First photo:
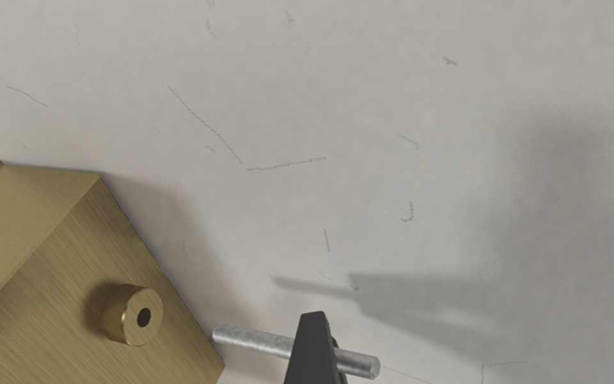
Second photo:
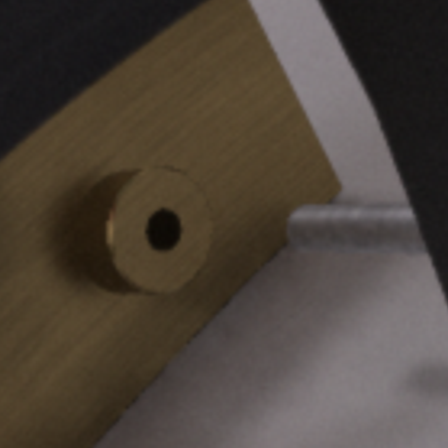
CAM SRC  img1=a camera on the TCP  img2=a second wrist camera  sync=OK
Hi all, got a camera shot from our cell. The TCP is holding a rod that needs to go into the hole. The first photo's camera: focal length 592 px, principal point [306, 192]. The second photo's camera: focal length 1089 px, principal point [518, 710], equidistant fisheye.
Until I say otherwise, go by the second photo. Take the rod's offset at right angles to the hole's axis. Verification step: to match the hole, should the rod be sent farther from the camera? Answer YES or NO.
NO
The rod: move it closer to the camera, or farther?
Closer
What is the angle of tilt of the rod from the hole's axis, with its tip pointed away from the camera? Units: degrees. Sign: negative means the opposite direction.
0
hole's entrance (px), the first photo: [144, 317]
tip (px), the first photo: [216, 331]
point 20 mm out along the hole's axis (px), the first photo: [203, 331]
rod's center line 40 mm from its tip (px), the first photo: [362, 365]
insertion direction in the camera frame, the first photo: [-0.88, -0.08, 0.46]
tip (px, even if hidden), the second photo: [300, 228]
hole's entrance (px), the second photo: [163, 230]
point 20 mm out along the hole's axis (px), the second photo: [271, 225]
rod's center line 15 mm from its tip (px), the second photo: [405, 228]
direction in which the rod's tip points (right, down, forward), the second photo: [-0.81, -0.28, 0.52]
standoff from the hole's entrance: 24 mm
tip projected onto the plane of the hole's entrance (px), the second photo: [168, 232]
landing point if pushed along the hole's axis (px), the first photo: [144, 314]
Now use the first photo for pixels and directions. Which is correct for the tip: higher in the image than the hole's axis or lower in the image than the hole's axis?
higher
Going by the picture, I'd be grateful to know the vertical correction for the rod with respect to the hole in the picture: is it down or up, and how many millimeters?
Down, 1 mm
